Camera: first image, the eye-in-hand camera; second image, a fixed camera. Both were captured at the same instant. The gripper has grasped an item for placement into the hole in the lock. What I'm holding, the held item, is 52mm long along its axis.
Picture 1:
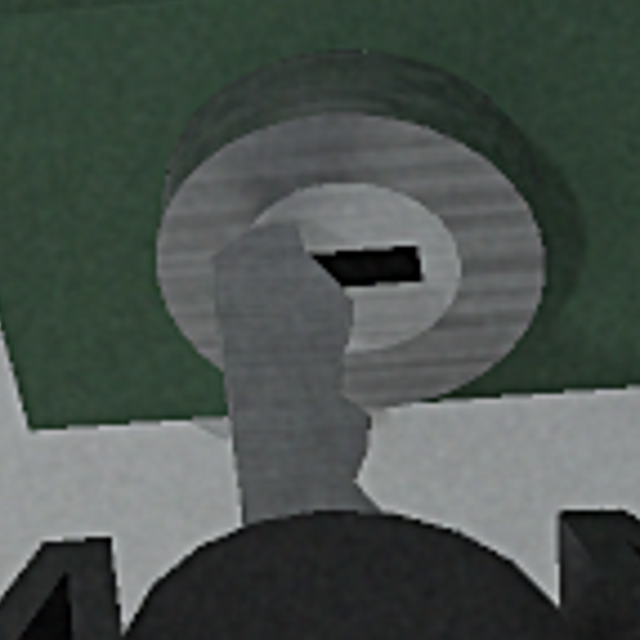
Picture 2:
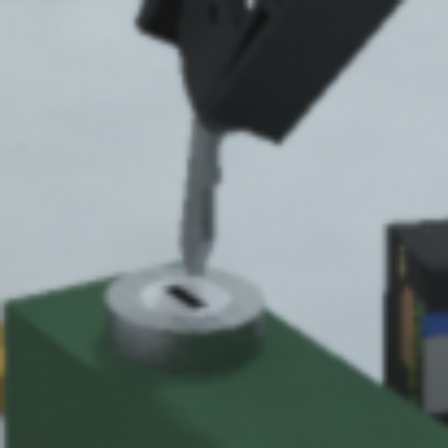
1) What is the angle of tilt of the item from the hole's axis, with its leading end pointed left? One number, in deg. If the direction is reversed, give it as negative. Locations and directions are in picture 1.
9
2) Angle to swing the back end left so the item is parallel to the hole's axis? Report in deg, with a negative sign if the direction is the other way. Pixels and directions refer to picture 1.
9
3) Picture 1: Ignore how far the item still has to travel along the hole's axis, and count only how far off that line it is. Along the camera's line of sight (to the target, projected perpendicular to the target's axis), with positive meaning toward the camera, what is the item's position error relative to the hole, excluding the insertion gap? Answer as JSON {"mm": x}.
{"mm": 4}
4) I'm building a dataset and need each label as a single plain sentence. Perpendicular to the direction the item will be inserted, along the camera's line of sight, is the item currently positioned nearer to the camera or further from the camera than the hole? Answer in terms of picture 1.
It is positioned nearer to the camera.
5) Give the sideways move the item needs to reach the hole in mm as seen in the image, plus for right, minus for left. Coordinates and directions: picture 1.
+5 mm
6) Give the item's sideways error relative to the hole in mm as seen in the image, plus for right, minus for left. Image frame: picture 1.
-5 mm
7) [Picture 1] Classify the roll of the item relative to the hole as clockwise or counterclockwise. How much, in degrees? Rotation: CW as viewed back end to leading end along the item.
10 deg clockwise
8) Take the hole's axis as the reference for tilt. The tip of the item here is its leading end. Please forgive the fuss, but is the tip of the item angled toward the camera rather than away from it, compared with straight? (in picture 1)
No
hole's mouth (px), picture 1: (349, 268)
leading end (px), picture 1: (275, 239)
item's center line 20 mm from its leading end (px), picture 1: (309, 447)
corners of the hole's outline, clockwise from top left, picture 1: (275, 256), (417, 244), (423, 281), (282, 292)
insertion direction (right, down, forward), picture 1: [0.05, -0.58, 0.81]
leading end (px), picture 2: (194, 272)
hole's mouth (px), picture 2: (185, 297)
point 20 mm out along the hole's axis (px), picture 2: (185, 179)
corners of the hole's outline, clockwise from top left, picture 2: (161, 288), (178, 285), (209, 306), (193, 310)
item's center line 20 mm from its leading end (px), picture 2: (206, 163)
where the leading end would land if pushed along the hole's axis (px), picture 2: (194, 282)
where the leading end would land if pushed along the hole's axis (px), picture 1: (276, 222)
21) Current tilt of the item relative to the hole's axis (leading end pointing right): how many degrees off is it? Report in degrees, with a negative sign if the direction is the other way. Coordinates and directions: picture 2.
-6
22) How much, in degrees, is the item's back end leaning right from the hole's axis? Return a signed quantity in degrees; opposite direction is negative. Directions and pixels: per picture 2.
6
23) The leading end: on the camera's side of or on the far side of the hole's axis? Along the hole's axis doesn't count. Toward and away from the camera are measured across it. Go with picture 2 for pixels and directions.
far side
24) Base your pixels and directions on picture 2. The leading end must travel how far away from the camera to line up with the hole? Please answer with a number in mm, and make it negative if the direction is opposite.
-6
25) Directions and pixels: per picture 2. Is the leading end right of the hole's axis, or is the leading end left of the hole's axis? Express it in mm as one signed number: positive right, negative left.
1
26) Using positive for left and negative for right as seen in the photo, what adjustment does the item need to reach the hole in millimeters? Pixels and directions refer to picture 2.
+1 mm
